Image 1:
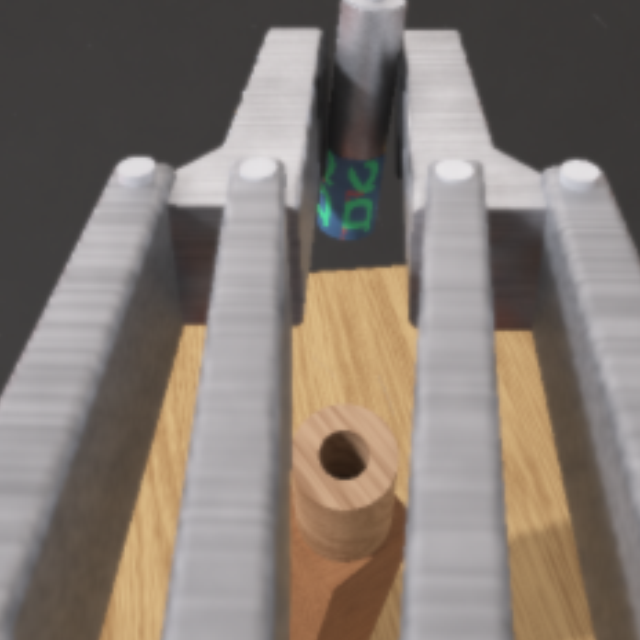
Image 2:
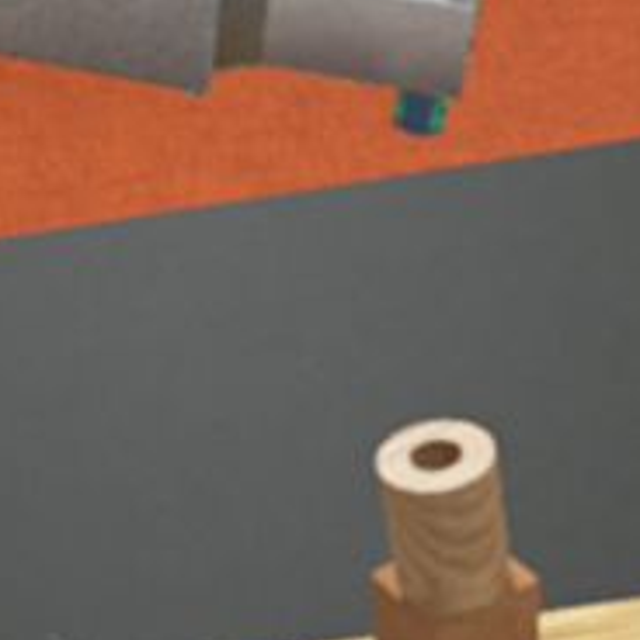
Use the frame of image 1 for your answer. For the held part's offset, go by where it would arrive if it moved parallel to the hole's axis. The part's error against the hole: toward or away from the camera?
Away
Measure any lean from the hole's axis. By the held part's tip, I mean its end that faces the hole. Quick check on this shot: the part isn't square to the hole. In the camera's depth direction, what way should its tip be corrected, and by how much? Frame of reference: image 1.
Away from the camera, 17°
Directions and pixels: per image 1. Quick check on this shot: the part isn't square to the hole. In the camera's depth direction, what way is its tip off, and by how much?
Toward the camera, 17°
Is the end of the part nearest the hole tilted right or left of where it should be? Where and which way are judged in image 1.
left
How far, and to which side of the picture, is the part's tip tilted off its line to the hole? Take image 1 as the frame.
6° to the left
